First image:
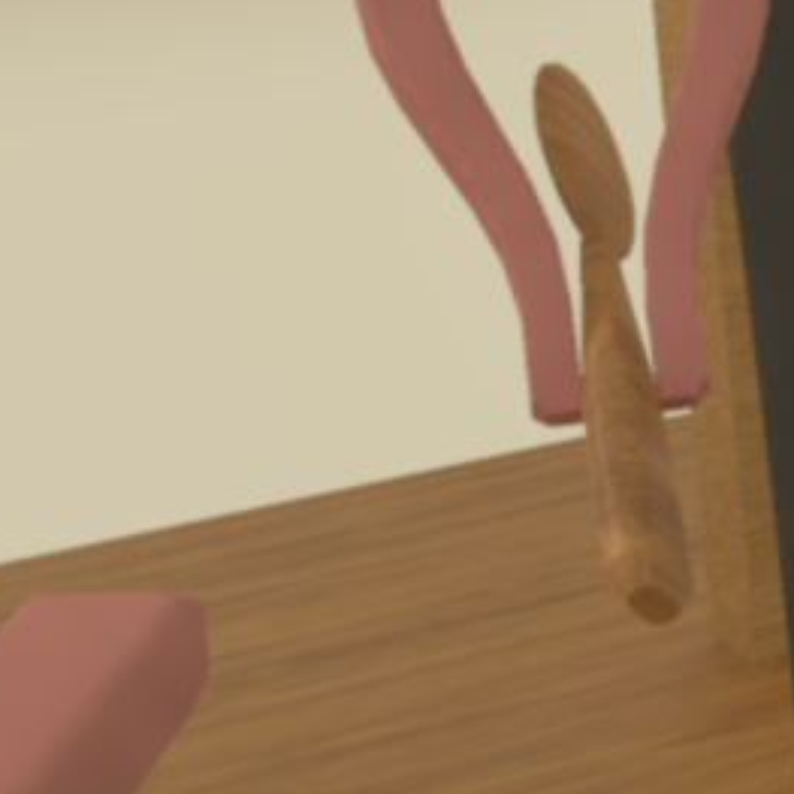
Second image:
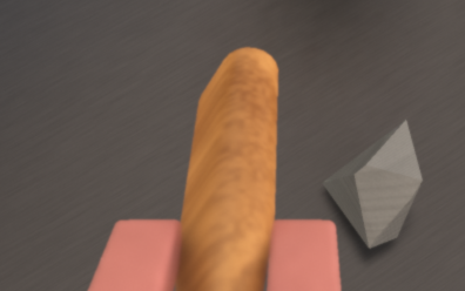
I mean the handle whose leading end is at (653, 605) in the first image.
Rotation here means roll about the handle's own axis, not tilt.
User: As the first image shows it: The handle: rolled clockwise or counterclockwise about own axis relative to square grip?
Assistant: counterclockwise
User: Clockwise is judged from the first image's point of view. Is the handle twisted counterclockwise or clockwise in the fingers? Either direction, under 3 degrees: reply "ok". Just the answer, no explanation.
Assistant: counterclockwise
